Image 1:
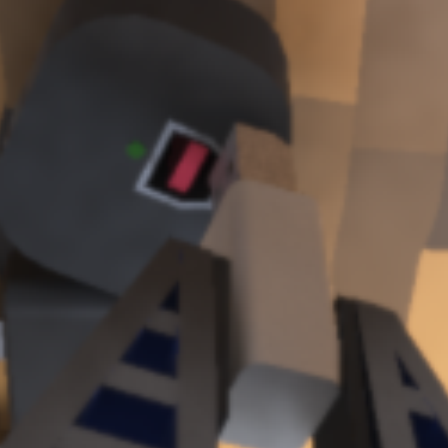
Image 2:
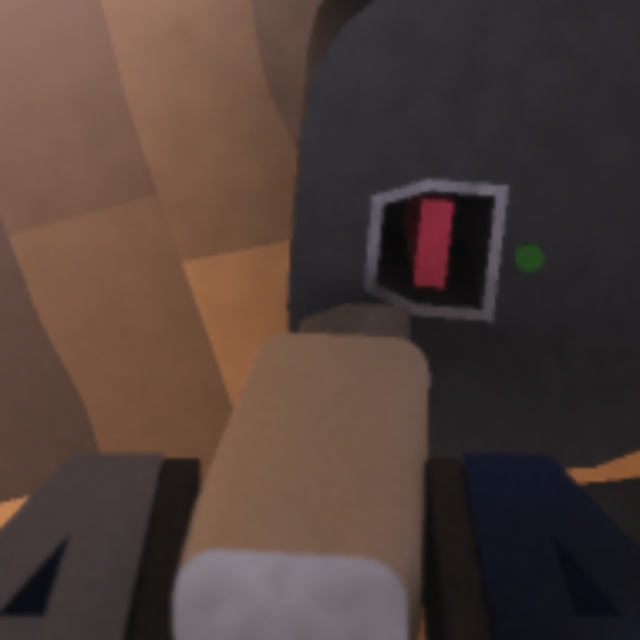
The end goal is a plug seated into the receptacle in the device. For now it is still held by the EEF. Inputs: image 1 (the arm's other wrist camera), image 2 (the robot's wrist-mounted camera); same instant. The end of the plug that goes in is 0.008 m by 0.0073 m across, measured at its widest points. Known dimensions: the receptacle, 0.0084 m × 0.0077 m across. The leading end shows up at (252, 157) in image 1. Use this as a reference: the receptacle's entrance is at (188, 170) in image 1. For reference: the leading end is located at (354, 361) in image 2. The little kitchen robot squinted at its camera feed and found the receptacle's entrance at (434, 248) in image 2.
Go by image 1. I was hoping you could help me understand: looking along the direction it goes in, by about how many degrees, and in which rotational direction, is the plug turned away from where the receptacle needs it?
5° counterclockwise

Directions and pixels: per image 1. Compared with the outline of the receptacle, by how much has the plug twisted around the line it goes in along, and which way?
Anticlockwise, 5°.

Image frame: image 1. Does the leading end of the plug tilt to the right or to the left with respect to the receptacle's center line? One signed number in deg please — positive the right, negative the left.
-3

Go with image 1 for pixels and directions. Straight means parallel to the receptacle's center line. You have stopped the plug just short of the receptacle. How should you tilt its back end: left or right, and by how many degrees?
Left, 3°

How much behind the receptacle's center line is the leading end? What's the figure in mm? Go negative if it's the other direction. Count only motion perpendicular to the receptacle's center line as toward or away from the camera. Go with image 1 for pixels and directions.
-4.1

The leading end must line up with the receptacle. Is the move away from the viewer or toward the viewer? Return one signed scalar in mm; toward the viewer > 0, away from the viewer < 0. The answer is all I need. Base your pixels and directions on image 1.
-4.1

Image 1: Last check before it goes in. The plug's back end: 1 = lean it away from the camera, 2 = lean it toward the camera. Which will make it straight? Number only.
2

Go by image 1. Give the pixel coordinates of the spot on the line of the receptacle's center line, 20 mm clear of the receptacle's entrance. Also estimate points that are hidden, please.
(182, 264)

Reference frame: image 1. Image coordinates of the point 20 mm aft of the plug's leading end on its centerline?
(262, 278)

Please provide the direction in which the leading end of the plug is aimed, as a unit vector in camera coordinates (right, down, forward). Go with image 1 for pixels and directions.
[-0.04, -0.69, 0.73]

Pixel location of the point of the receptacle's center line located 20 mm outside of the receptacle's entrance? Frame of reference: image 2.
(461, 396)

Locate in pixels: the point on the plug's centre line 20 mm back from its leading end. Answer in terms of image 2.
(328, 495)

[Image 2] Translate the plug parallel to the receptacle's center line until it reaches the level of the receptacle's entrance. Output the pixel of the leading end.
(353, 334)

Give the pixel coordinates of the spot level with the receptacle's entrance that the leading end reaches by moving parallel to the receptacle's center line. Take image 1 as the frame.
(252, 140)
